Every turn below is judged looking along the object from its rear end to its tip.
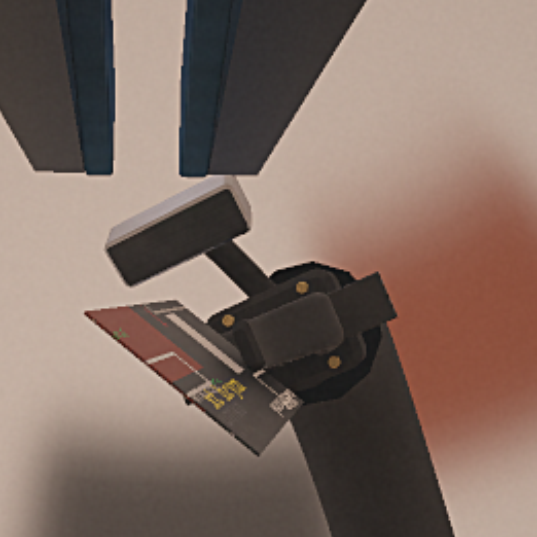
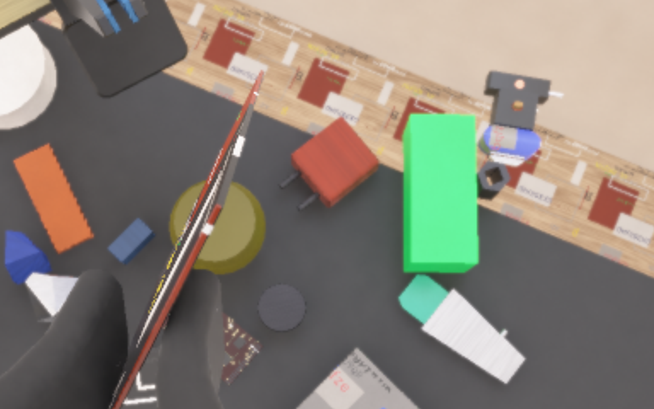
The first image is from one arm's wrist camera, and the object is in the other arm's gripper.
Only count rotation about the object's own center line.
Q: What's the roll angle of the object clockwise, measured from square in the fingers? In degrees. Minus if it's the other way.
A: 28

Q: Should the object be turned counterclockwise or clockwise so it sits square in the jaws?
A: Counterclockwise
